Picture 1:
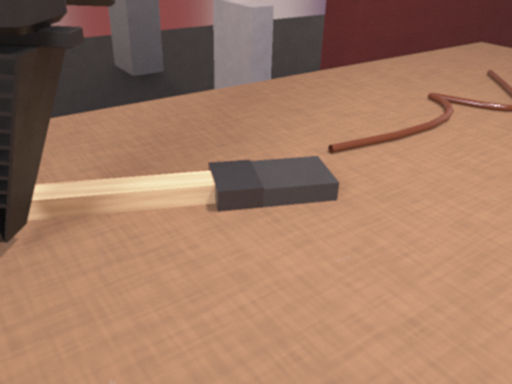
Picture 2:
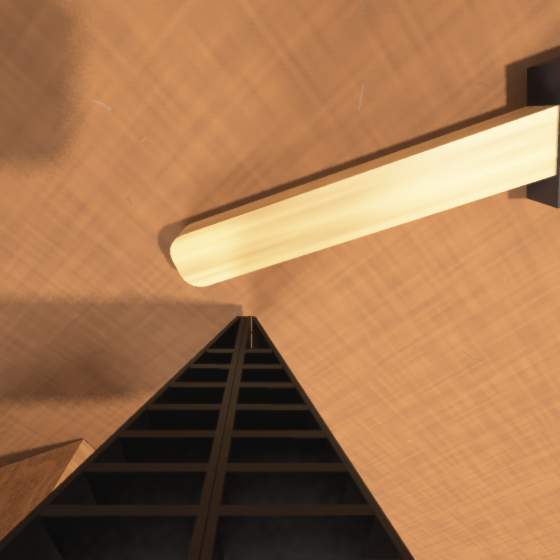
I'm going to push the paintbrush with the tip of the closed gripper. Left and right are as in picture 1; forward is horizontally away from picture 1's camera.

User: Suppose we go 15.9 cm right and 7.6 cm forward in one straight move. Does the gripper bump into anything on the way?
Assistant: Yes.
